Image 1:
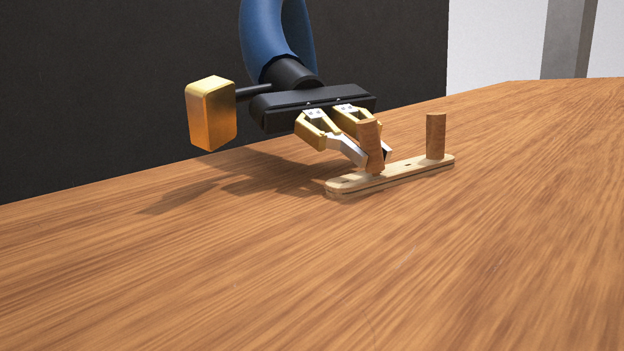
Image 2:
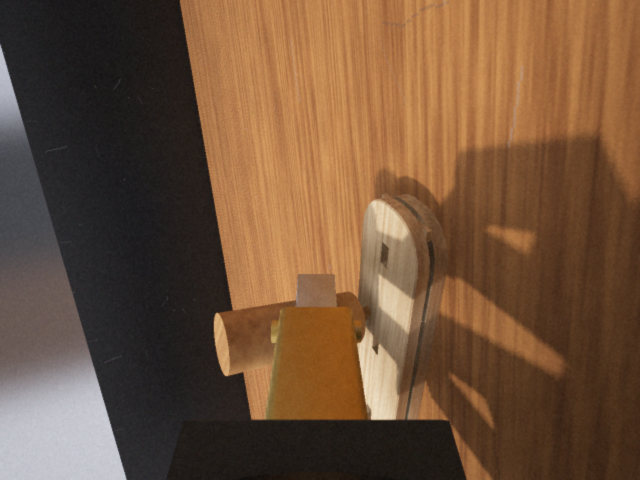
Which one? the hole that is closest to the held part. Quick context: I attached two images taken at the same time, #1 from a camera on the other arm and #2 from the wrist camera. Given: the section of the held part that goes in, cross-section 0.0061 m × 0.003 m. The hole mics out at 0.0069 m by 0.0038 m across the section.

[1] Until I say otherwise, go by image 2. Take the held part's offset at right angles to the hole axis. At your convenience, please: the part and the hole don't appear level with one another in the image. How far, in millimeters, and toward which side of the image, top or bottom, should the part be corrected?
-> Toward the bottom, 9.8 mm
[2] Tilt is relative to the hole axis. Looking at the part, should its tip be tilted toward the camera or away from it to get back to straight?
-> toward
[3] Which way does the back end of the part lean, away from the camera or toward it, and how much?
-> Toward the camera, 8 degrees.
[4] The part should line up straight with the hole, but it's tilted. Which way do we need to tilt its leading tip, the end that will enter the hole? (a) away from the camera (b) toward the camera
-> b
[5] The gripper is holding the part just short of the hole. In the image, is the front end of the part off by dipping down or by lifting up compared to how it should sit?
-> down
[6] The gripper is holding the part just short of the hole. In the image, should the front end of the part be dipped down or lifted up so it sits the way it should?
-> up
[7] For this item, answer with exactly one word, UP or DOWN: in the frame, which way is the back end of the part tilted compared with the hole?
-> UP
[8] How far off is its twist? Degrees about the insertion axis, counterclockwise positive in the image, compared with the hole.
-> -26
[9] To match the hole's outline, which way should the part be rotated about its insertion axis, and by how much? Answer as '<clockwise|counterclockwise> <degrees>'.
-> counterclockwise 26
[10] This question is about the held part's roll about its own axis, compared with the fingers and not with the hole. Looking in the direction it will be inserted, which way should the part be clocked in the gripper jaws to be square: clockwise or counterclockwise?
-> Counterclockwise
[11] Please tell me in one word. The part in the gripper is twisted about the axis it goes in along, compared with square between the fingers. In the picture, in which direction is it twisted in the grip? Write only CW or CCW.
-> CW
